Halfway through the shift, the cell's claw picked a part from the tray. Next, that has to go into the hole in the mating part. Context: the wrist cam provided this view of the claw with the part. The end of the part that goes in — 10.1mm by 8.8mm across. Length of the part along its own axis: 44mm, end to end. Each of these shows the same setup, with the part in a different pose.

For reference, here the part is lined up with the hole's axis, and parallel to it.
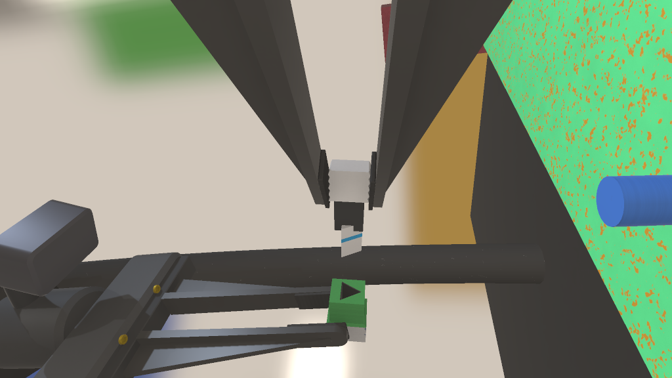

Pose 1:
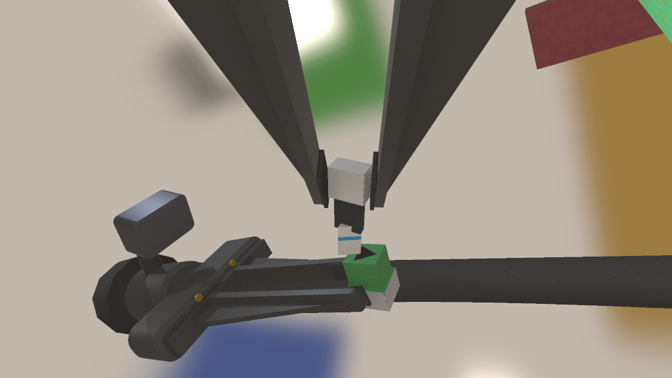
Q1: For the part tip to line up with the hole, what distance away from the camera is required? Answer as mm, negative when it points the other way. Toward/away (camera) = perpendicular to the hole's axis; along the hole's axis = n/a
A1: 6.5
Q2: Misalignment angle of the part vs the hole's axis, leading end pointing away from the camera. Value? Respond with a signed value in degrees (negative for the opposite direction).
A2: 9.8
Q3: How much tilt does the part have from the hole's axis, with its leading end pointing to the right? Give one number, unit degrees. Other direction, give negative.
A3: -13.9
